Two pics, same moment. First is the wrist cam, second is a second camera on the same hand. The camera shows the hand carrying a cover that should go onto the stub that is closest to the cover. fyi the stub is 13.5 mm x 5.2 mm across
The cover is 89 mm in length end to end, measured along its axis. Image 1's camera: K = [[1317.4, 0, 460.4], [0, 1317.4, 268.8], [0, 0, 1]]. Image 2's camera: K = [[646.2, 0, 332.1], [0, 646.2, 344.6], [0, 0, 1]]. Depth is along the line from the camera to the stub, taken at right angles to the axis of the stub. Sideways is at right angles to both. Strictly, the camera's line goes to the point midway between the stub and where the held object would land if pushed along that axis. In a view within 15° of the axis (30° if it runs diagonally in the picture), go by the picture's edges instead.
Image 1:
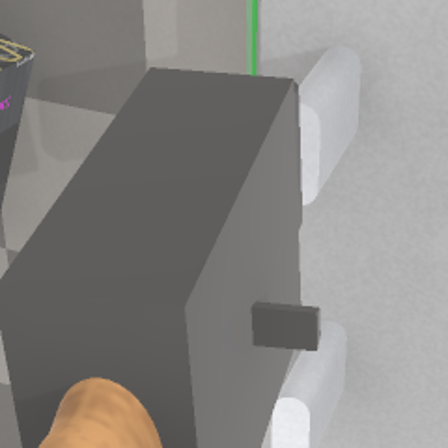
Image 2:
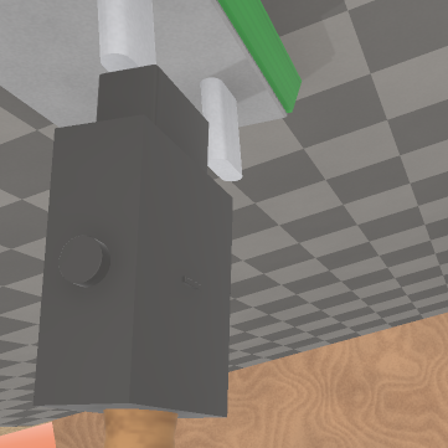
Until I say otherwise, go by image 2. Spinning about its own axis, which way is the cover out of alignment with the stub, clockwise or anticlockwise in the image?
It's out anticlockwise.

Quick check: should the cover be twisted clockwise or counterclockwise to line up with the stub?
clockwise

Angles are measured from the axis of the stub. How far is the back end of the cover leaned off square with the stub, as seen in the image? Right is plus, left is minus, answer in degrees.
-6°

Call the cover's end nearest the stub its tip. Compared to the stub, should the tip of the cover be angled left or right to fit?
Left.

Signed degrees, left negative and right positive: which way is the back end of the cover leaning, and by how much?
-6°

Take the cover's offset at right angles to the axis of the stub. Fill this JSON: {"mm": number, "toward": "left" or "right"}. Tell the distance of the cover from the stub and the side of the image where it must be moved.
{"mm": 4, "toward": "left"}

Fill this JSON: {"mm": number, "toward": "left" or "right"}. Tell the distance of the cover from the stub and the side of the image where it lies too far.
{"mm": 4, "toward": "right"}
